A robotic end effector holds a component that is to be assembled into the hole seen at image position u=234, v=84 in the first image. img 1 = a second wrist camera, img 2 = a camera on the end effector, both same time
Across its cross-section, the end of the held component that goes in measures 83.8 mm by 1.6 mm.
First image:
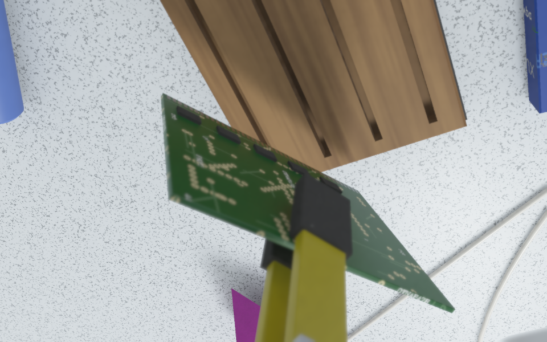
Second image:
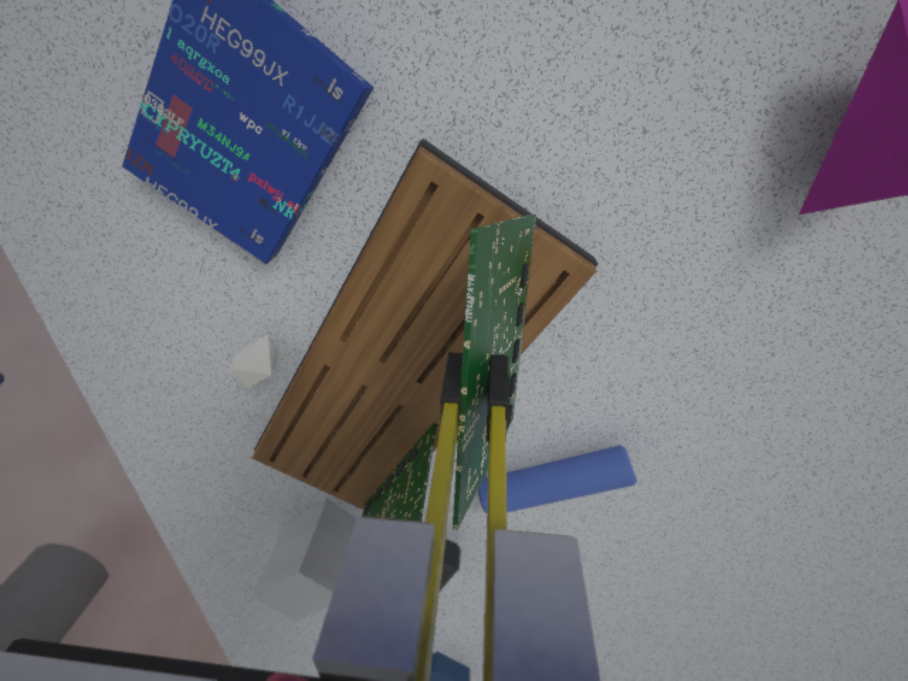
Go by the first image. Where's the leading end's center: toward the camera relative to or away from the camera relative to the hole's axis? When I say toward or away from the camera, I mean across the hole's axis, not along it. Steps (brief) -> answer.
The first image: leading end at [269, 148], hole at [234, 84]
The second image: leading end at [522, 325], hole at [504, 344]
Let g be the gap along the axis, d the offset away from the first image's camera, and s the offset to the right in the first image
s ≈ 18.7 mm
In the first image it looks 16.0 mm out along the axis: 0.44 g + 0.89 d - 0.11 s = 16.0
In the second image it looks -7.2 mm out along the axis: 0.53 g - 0.16 d - 0.83 s = -7.2
Solving: g = 19.0 mm, d = 10.9 mm
Answer: away
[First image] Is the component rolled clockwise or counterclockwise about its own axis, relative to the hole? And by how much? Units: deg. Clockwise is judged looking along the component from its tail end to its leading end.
32° counterclockwise
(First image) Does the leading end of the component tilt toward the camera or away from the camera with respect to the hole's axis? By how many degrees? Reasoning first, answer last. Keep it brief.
Leading end at [269, 148]
30 mm back along its center line: [291, 186]
If it were straight, that would be at [258, 199]
The difference has a component of 17.1 px toward the camera
At about 2.62 px/mm, that's 17.1 / 2.62 = 6.5 mm
Its tail end leans asin(6.5 / 30) = 13° that way, so its leading end points away from the camera
Answer: 13° away
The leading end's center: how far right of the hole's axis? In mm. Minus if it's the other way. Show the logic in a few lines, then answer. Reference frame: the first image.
Leading end at [269, 148], hole at [234, 84]
Gap along the axis ≈ 18.9 mm
Pushed straight in, it lands at [274, 122]
Its miss has a component of 48.9 px right
Scale that way ≈ 2.61 px/mm
Offset = 48.9 / 2.61 = 18.7 mm
Answer: 18.7
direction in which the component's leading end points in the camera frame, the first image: [-0.23, -0.43, 0.87]
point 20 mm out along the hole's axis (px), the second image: [505, 369]
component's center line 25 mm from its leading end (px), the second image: [506, 345]
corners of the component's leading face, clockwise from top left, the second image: [531, 219], [535, 219], [513, 414], [510, 413]
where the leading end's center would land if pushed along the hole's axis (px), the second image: [519, 303]
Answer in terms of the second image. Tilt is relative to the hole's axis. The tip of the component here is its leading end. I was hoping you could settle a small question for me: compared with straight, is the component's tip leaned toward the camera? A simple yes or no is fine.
No
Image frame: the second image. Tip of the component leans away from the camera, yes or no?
Yes
